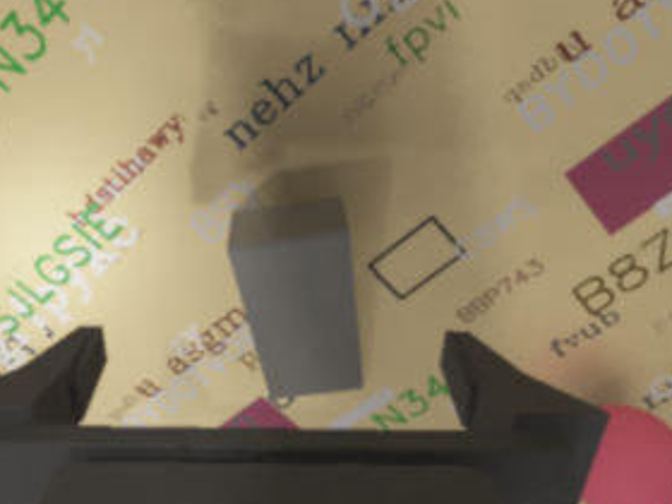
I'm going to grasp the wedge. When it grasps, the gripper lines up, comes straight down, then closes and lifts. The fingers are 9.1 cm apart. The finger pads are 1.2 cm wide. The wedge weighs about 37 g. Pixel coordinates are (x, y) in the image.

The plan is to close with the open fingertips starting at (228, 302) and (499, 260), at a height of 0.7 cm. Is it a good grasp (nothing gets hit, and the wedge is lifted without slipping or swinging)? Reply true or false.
true
